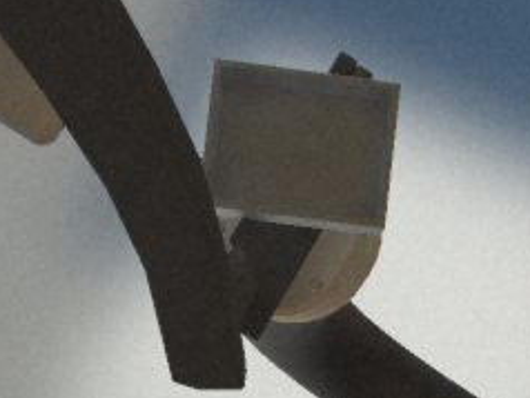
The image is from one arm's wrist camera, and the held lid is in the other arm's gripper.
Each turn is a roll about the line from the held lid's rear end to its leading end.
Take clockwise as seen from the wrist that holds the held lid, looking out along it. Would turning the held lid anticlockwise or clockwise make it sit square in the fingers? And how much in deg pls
Anticlockwise, 24 degrees
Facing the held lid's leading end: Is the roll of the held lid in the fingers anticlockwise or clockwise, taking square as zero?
Anticlockwise
